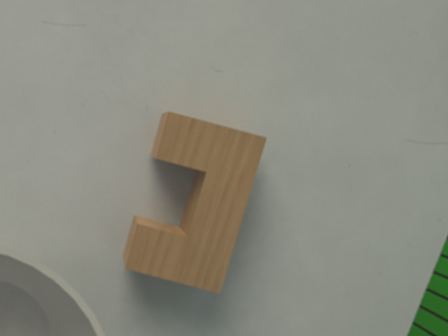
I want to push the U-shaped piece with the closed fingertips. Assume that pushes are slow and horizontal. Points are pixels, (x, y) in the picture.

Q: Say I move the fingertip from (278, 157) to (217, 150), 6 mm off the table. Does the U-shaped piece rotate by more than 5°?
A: Yes.
